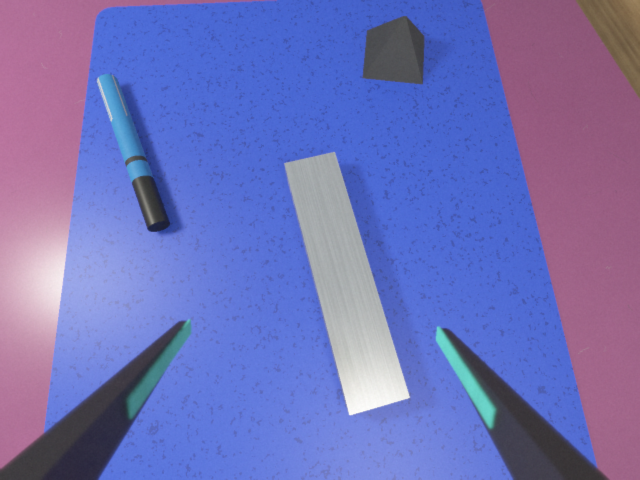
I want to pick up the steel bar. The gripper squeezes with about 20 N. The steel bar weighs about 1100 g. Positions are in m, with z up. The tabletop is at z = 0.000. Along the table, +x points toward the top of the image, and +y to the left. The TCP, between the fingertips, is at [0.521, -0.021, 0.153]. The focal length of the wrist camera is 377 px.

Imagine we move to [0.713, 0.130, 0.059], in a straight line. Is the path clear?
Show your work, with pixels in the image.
Path of the gripper's tip: [314, 329] to [97, 52]
Height above the table: 0.153 m to 0.059 m
Nothing is in the way.
Answer: Yes

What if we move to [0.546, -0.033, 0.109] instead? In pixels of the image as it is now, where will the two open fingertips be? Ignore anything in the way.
[255, 274] and [427, 279]

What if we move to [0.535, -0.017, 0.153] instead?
[185, 280] and [422, 287]

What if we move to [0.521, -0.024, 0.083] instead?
[241, 335] and [398, 340]

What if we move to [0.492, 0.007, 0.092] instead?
[166, 400] and [339, 405]

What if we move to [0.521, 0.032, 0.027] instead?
[170, 339] and [291, 343]

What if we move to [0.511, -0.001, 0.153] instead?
[122, 360] and [374, 367]

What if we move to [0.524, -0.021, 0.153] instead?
[192, 315] and [435, 322]

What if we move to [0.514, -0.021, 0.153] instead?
[189, 349] and [438, 356]
